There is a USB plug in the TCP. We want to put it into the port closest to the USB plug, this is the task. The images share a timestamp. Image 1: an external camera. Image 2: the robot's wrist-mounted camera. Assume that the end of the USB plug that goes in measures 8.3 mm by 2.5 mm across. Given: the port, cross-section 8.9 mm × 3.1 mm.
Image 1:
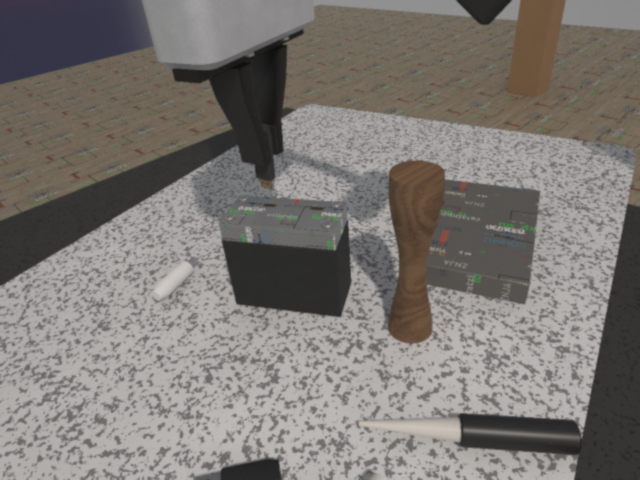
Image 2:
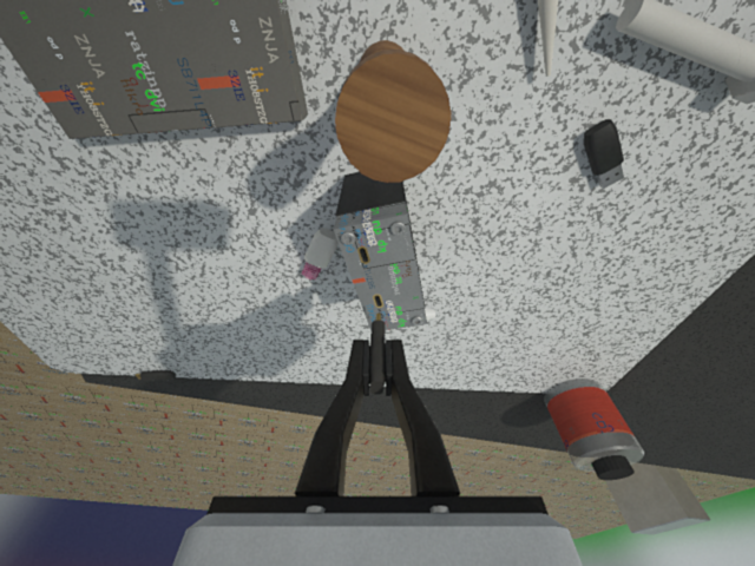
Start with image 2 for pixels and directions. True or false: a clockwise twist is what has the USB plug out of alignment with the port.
True
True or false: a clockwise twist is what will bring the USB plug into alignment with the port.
False
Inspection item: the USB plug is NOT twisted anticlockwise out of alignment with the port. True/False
True
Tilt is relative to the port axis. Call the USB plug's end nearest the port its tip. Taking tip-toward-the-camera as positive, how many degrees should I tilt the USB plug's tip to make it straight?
3 degrees
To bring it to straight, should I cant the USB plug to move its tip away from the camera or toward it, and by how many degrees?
Tip toward the camera, 3°
